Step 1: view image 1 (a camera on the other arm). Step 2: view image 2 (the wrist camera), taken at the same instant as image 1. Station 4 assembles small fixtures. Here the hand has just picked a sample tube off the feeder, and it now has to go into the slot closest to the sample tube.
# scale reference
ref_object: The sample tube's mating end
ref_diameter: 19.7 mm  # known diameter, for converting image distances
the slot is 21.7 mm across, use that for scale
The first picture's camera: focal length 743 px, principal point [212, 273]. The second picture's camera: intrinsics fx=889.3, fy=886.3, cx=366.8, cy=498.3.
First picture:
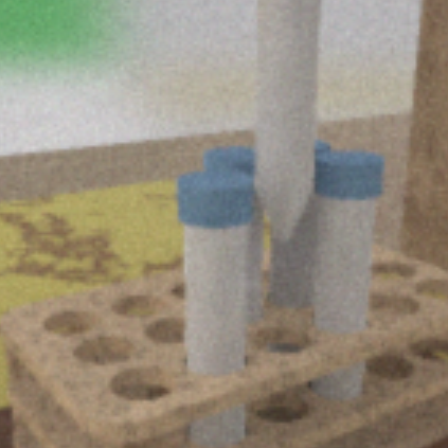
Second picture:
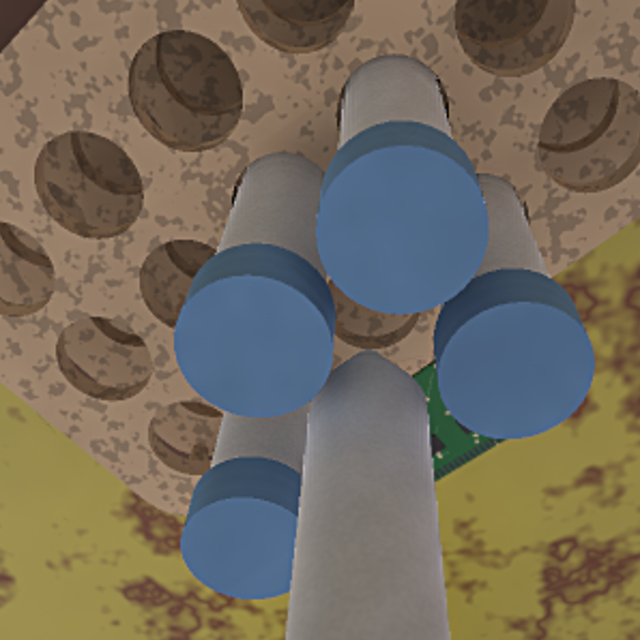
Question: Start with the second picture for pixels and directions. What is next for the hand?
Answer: Shift the sample tube 6 mm away from the camera. Then guide it straight in.
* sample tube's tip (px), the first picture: [282, 237]
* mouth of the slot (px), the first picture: [281, 339]
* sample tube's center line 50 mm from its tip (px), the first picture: [286, 90]
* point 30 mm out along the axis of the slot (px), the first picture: [283, 260]
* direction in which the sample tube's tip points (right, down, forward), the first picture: [0.01, 0.93, 0.36]
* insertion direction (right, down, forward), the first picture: [0.01, 0.93, 0.36]
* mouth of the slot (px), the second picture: [371, 305]
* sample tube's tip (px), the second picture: [368, 361]
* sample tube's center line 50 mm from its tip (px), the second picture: [367, 535]
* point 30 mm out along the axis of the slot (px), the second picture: [371, 372]
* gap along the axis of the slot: 36 mm
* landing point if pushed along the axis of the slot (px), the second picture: [368, 280]
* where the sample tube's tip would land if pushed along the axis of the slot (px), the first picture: [279, 332]
